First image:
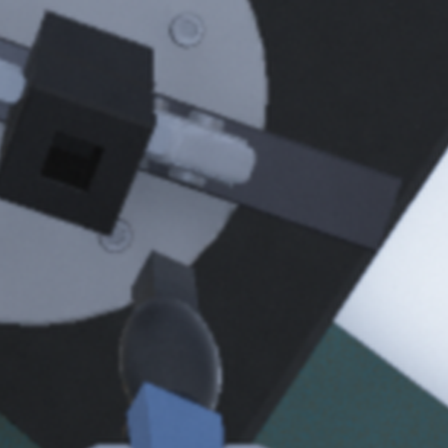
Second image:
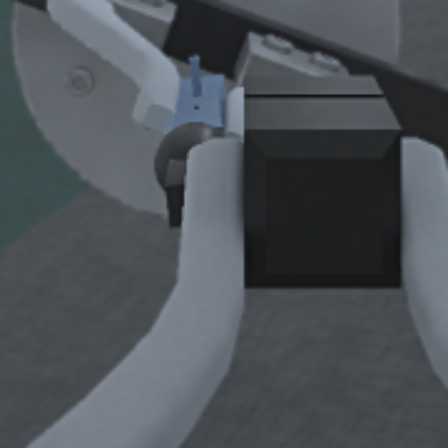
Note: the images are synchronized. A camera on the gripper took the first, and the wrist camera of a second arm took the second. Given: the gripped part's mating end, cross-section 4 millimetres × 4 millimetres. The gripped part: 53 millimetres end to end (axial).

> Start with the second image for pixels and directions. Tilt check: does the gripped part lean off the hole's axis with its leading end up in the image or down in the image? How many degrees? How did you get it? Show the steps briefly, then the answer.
Leading end at [189, 205]
50 mm back along its center line: [200, 92]
If it were straight, that would be at [206, 98]
The difference has a component of 5.8 px up in the image
At about 7.76 px/mm, that's 5.8 / 7.76 = 0.7 mm
Its rear end leans asin(0.7 / 50) = 1° that way, so its leading end points down in the image
Answer: down, 1°

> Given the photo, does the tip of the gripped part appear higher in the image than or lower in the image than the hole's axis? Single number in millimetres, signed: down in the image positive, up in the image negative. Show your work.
Leading end at [189, 205], hole at [308, 139]
Gap along the axis ≈ 2.2 mm
Pushed straight in, it lands at [187, 211]
Its miss has a component of 72.5 px down in the image
Scale that way ≈ 11.23 px/mm
Offset = 72.5 / 11.23 = 6.5 mm
Answer: 6.5

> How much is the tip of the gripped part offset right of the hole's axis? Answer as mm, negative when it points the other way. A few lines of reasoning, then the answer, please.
Leading end at [189, 205], hole at [308, 139]
Gap along the axis ≈ 2.2 mm
Pushed straight in, it lands at [187, 211]
Its miss has a component of 120.8 px left
Scale that way ≈ 11.19 px/mm
Offset = 120.8 / 11.19 = 10.8 mm
Answer: -10.8

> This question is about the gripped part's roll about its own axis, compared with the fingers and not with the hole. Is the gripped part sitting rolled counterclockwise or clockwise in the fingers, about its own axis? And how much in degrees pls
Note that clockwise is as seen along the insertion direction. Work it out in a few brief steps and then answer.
Across its leading end, its midline runs from [166, 207] to [211, 202]
Square in the fingers, that would run from [168, 197] to [209, 212]
So it's rolled about 26° clockwise
Answer: clockwise, 26°

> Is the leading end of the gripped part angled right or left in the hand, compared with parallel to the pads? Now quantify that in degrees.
0°

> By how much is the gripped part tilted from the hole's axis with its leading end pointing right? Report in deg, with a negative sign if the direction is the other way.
1
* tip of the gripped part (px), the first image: [161, 276]
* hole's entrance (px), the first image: [72, 162]
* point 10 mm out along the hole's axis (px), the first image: [67, 209]
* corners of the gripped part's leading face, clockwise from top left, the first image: [151, 248], [192, 266], [171, 304], [130, 285]
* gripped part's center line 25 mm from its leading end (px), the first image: [175, 428]
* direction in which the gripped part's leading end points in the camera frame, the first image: [0.01, -0.31, 0.95]
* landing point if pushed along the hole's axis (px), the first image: [161, 265]
